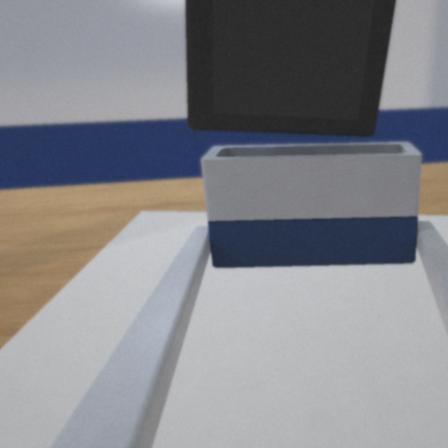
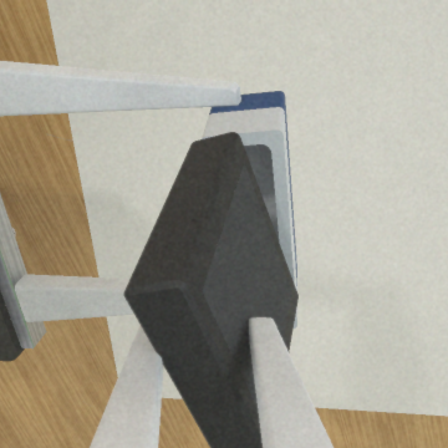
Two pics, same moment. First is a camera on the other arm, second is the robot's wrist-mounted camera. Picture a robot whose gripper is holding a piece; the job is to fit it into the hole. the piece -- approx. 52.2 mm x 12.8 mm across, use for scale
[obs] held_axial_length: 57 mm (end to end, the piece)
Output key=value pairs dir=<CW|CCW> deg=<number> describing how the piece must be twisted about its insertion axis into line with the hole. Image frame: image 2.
dir=CW deg=12

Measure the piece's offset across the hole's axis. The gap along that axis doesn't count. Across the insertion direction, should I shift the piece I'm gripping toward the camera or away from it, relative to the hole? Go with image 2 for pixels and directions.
I should shift it away from the camera.

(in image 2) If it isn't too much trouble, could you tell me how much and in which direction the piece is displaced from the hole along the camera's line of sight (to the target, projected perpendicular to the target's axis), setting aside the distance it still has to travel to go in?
8 mm toward the camera

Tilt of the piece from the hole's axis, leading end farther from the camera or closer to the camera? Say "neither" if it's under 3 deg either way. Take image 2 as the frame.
closer

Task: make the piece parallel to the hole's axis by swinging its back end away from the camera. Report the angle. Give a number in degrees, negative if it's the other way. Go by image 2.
-8

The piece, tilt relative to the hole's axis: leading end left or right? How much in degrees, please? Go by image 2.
right, 5 deg

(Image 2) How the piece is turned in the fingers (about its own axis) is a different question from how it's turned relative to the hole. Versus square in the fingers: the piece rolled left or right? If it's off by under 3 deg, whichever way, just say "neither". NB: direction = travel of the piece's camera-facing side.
left

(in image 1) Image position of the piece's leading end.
(282, 128)

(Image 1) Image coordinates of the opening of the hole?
(311, 150)

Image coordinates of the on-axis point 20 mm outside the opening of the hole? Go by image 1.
(309, 77)

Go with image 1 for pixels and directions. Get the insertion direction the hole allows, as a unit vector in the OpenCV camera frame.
[0.02, 0.93, 0.36]

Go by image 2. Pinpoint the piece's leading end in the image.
(249, 225)

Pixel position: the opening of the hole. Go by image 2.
(253, 240)

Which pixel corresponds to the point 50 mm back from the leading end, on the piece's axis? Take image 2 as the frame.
(209, 363)

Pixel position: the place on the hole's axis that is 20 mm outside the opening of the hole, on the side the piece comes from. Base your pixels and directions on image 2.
(248, 279)

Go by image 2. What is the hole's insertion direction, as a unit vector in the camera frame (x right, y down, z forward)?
[0.08, -0.59, 0.80]

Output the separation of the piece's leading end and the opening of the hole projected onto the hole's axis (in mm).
6 mm

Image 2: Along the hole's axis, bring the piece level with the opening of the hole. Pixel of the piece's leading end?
(250, 214)

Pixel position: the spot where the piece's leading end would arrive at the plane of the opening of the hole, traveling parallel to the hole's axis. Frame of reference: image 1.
(283, 150)
